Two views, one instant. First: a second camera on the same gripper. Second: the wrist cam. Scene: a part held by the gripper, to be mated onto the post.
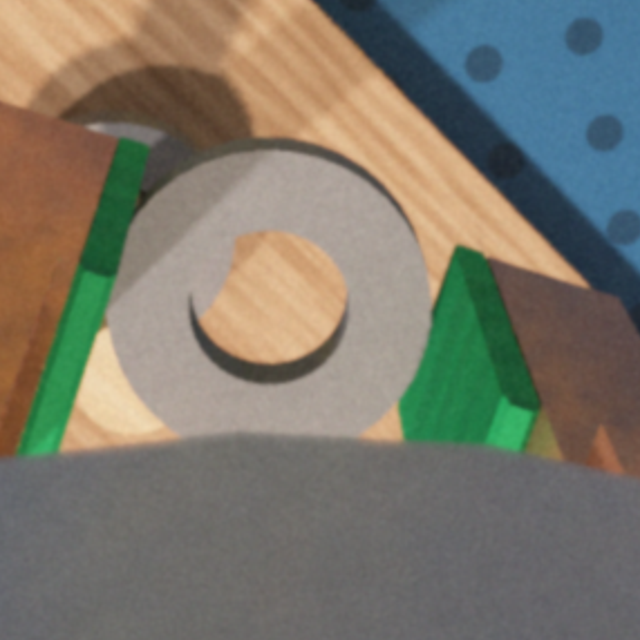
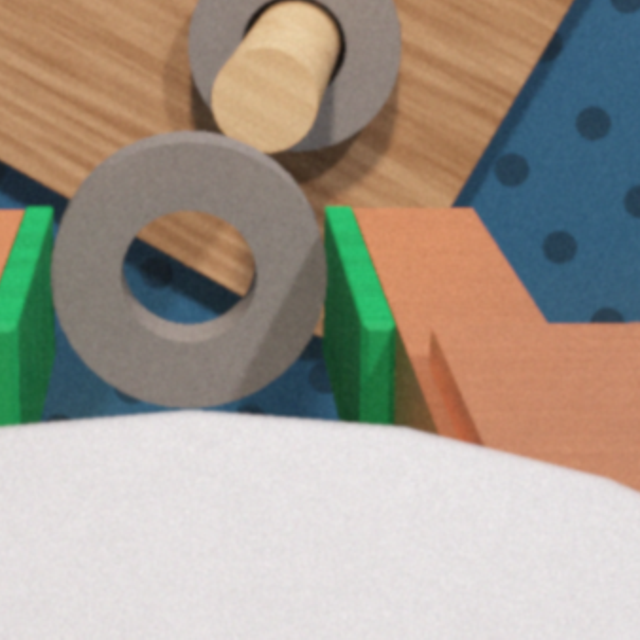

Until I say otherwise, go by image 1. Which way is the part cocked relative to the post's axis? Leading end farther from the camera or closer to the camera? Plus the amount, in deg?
Farther, 5°
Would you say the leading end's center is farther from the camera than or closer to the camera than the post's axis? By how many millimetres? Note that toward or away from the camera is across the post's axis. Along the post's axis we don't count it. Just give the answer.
Closer, 8.0 mm
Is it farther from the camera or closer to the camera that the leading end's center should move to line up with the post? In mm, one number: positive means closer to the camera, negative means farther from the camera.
-8.0
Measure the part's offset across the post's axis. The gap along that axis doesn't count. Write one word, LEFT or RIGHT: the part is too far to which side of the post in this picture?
RIGHT
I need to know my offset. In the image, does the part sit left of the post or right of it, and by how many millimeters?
Right of it, 11.8 mm
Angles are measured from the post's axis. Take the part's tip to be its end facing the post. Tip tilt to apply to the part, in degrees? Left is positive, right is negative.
+7°
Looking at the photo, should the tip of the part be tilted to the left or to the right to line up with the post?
To the left.
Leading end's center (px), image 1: [269, 288]
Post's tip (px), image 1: [135, 377]
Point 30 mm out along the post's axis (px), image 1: [165, 554]
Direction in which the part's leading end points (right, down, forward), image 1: [0.00, -0.17, 0.98]
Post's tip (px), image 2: [264, 100]
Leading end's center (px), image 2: [188, 261]
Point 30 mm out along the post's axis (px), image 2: [226, 171]
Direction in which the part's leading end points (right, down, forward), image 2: [0.00, -0.17, 0.98]
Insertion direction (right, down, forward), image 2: [0.14, -0.16, 0.98]
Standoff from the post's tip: 9.1 mm
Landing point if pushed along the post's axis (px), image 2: [202, 235]
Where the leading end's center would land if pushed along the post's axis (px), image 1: [254, 249]
